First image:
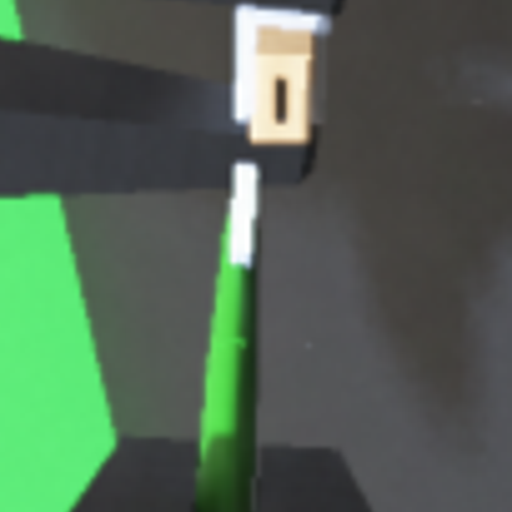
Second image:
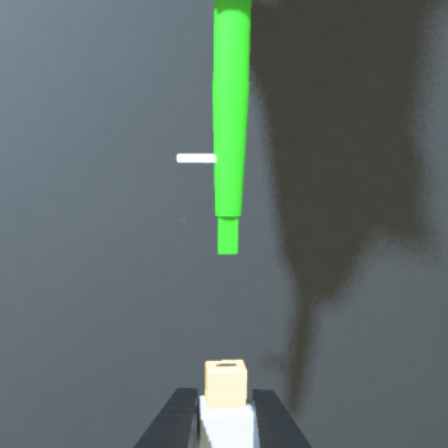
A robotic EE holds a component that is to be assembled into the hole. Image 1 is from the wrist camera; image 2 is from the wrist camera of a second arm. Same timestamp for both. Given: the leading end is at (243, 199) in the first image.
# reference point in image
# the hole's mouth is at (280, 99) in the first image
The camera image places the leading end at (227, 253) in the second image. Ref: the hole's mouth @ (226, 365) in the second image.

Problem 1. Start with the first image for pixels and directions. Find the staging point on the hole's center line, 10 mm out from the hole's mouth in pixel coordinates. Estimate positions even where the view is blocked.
(279, 141)
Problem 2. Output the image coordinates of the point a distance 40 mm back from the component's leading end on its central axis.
(227, 461)
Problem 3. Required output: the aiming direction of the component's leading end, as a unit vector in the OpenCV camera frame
[0.00, -0.20, 0.98]
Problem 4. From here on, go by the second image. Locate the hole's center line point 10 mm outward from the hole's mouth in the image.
(227, 318)
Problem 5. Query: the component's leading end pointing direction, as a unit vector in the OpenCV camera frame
[-0.02, 0.97, 0.24]
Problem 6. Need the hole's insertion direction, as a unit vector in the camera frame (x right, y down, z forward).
[-0.03, 0.97, 0.25]
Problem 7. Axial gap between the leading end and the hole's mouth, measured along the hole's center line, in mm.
23.9 mm
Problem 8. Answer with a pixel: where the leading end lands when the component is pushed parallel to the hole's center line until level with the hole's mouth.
(224, 371)
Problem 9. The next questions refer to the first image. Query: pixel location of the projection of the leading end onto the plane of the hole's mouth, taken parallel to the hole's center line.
(250, 91)
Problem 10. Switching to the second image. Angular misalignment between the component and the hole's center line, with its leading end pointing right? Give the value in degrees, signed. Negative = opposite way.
0
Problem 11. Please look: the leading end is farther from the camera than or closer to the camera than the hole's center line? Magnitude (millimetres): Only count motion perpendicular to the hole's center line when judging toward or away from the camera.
closer, 2.6 mm
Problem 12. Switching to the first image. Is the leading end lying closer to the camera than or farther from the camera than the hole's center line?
closer
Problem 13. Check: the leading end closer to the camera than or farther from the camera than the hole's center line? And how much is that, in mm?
closer, 0.6 mm
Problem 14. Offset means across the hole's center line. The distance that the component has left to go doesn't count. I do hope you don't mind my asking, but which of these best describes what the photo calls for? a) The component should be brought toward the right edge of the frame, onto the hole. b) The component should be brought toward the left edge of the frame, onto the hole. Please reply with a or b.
a
